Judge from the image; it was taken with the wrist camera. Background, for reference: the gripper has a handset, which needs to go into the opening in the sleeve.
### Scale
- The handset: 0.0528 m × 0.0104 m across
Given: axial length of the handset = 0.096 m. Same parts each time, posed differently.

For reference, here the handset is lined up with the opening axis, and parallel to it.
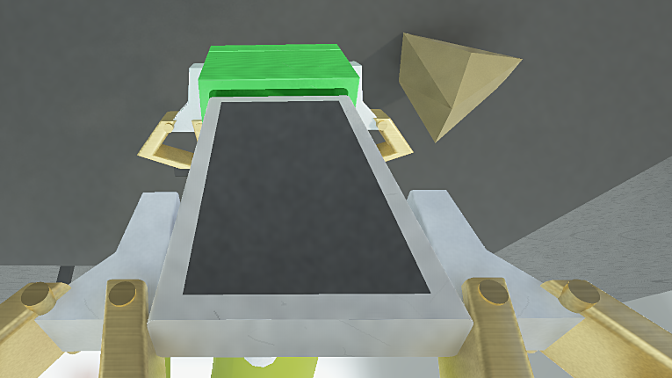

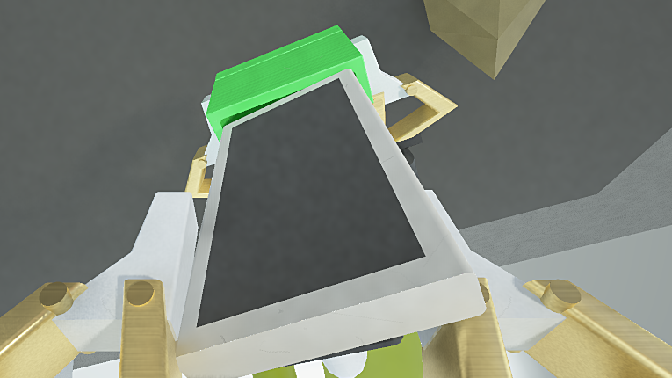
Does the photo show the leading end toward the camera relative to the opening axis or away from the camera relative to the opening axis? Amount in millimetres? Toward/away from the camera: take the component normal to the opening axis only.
toward, 0.2 mm
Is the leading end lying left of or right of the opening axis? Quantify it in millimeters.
left, 0.2 mm
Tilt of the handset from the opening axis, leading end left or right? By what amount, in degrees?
right, 1°
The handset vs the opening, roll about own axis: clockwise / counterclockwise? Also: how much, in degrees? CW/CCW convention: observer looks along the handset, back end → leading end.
counterclockwise, 5°
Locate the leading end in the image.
(288, 110)

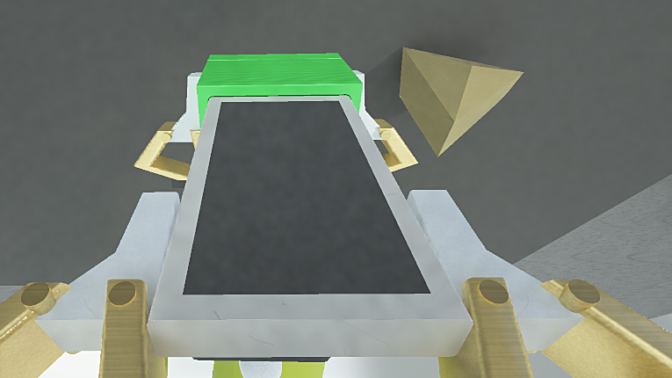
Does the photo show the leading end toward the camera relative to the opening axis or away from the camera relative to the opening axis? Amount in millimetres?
toward, 0.4 mm
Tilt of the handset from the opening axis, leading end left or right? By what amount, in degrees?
right, 1°
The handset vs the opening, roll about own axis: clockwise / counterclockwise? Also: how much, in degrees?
0°
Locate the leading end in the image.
(279, 109)

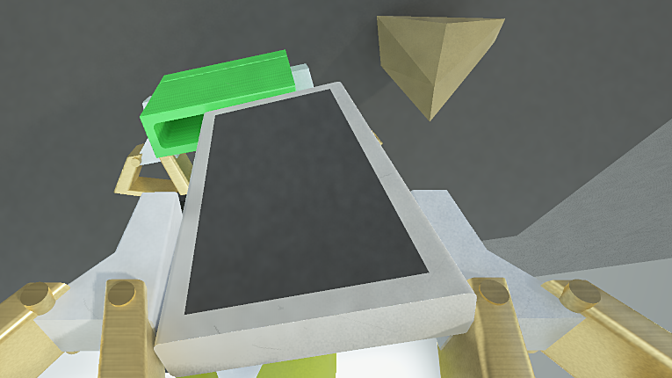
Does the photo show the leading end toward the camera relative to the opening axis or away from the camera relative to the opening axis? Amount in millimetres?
toward, 7.8 mm
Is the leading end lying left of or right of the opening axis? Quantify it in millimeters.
right, 19.9 mm
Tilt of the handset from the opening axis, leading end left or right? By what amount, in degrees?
left, 1°
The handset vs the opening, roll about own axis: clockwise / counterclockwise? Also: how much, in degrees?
counterclockwise, 1°
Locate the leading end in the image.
(273, 109)

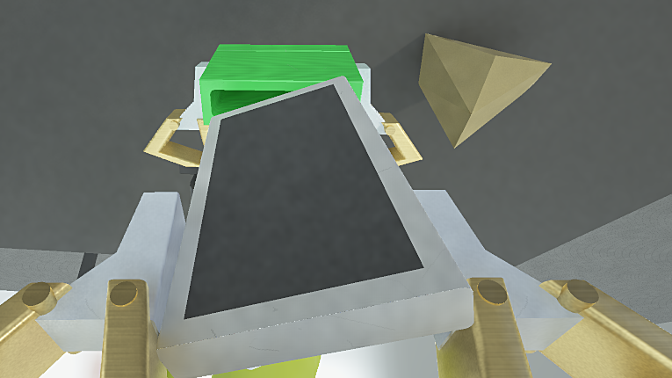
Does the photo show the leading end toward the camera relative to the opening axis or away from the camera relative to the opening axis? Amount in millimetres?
0.0 mm
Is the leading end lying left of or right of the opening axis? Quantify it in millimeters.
0.0 mm
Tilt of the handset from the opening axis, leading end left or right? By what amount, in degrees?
left, 4°
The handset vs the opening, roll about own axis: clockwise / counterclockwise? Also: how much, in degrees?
counterclockwise, 18°
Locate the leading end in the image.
(279, 109)

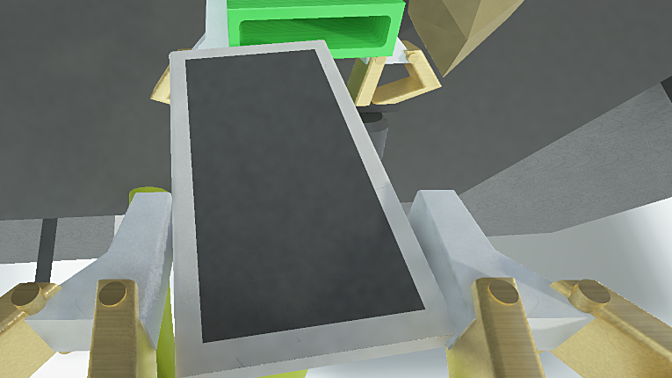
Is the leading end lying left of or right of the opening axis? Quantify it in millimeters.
left, 24.2 mm
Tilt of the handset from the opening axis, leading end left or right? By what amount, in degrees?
left, 1°
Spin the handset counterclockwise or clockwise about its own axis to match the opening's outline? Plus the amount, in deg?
0°
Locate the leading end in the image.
(248, 59)
